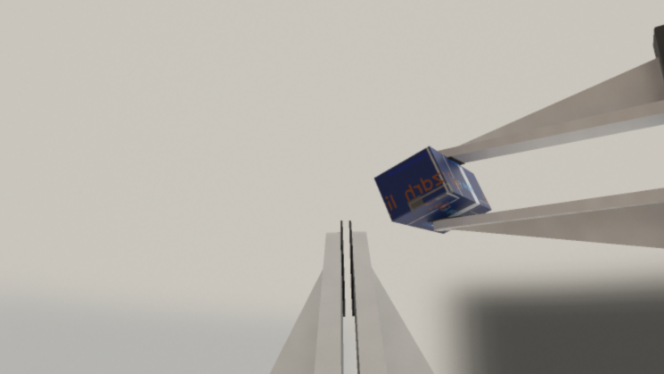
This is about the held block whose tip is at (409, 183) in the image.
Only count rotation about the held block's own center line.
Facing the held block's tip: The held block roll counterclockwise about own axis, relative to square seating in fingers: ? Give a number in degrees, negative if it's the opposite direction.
18.5
